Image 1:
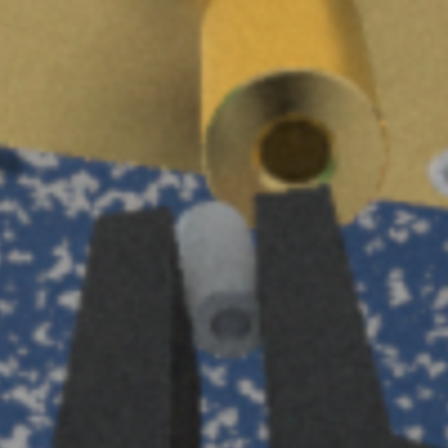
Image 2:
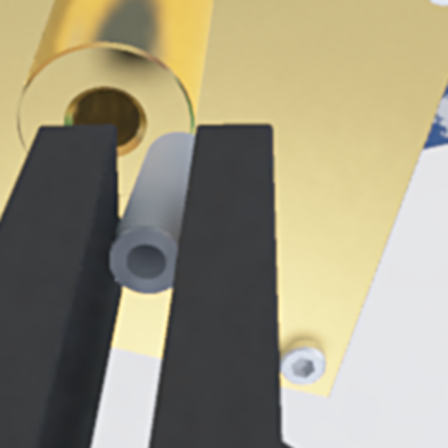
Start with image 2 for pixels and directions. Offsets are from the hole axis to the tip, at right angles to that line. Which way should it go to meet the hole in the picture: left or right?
Left

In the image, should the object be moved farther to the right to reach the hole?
No

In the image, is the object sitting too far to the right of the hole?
Yes

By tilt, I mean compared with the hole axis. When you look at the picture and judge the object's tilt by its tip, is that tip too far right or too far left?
The tip is too far right.

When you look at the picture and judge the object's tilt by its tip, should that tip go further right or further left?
The tip should go further left.

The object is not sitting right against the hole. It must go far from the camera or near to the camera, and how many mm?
Far from the camera, by 4.0 mm.
